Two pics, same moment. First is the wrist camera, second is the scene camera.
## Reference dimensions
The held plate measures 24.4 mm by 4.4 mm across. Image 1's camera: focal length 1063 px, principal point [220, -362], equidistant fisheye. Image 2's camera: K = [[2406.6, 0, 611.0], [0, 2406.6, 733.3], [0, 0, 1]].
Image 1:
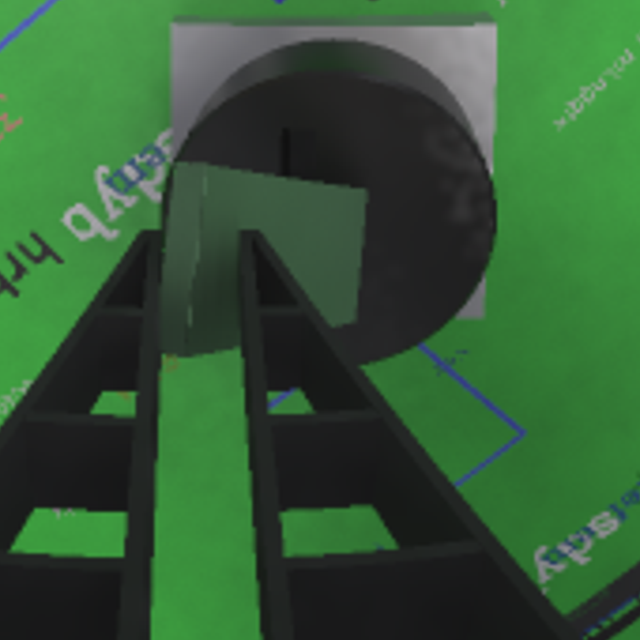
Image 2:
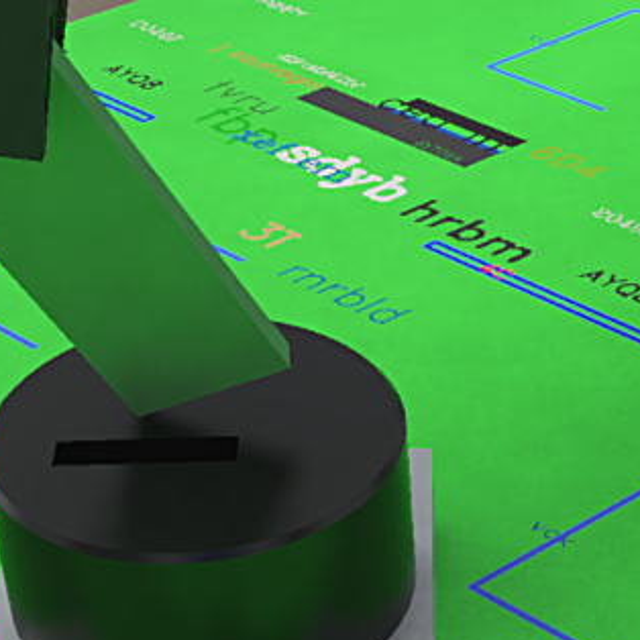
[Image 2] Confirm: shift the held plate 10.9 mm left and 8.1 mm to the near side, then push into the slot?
No. Swing the held plate's rear end 23° right and 15° to the far side, pivoting on its tip. Then make that move, and push it straight in.
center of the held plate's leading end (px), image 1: [349, 254]
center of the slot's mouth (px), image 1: [297, 196]
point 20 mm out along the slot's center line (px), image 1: [290, 236]
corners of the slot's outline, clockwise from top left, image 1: [281, 128], [316, 129], [312, 261], [279, 260]
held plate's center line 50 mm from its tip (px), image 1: [239, 259]
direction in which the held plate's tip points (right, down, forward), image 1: [0.40, 0.50, 0.77]
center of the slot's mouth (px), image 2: [146, 450]
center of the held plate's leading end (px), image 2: [213, 381]
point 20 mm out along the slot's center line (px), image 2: [127, 331]
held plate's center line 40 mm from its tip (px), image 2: [69, 209]
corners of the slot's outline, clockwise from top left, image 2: [56, 441], [239, 435], [236, 460], [51, 466]
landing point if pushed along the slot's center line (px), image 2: [217, 410]
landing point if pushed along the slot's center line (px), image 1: [350, 244]
